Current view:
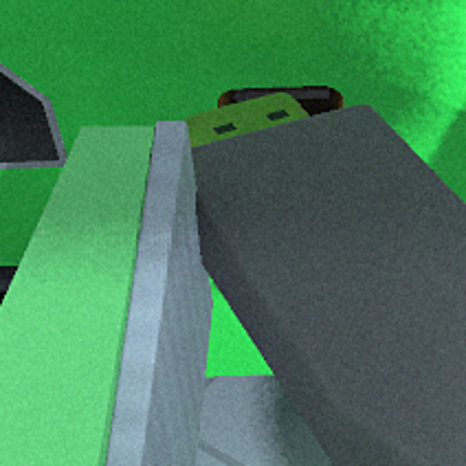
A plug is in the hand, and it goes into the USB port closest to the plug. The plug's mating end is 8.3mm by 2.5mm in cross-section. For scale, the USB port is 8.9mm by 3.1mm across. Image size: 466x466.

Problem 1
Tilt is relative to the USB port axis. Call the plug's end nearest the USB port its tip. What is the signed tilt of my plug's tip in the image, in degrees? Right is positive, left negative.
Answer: -22°

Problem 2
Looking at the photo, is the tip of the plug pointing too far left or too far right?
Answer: It's pointing too far left.

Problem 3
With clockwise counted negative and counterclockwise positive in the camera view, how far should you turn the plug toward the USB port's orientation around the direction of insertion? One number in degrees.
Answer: +3°

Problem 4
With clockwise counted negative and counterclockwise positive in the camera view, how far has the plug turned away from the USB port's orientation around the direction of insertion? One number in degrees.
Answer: -3°

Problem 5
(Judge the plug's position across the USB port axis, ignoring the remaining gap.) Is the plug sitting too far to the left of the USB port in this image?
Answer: Yes

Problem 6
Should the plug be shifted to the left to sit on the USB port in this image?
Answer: No

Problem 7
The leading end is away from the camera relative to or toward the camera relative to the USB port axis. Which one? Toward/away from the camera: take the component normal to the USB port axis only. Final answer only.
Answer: toward

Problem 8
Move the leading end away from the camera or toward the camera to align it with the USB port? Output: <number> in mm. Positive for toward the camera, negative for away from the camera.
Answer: -2

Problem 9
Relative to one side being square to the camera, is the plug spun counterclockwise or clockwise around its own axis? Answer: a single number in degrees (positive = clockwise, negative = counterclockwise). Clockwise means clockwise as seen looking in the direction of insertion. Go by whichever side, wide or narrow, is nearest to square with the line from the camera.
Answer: 27

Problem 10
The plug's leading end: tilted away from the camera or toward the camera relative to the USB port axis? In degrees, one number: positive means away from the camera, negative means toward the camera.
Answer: 21

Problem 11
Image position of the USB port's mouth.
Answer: [280, 103]

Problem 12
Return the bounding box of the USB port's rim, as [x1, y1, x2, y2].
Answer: [217, 85, 344, 120]

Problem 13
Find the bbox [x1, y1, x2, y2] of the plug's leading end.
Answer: [178, 91, 294, 145]

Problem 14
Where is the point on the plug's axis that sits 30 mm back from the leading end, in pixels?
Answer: [418, 345]

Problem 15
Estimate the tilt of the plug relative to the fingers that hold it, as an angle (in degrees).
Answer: 30°

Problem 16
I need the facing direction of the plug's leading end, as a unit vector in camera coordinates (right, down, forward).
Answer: [-0.41, -0.46, 0.78]

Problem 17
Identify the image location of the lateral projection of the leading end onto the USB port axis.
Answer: [277, 144]

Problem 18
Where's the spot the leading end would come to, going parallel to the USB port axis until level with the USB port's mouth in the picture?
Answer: [241, 77]
